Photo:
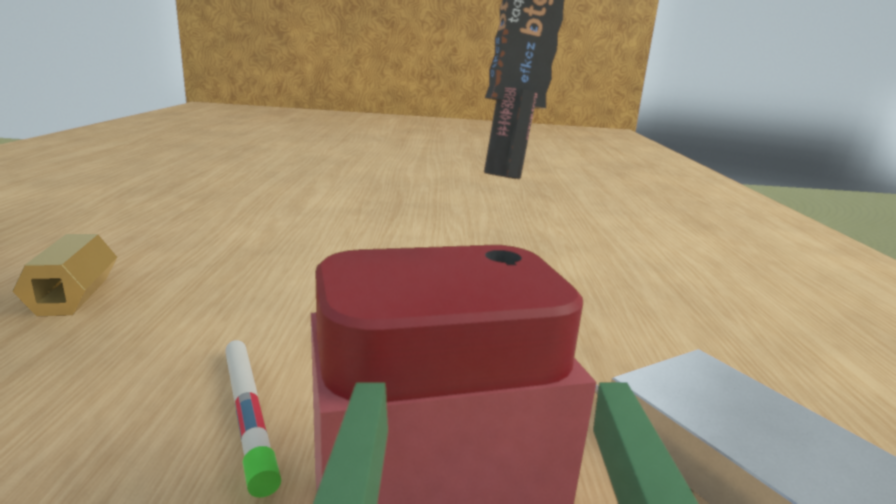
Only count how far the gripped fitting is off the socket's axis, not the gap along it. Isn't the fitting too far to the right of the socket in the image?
No

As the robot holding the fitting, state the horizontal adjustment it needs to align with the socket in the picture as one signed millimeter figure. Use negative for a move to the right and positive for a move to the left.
-2.6 mm

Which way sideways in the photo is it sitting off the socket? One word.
left

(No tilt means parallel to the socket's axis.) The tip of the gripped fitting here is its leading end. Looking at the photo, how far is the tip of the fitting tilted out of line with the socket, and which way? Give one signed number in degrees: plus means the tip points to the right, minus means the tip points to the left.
-5°

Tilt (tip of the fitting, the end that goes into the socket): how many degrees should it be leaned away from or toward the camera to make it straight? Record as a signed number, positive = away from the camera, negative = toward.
10°

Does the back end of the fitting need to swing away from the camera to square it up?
No

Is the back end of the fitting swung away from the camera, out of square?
Yes
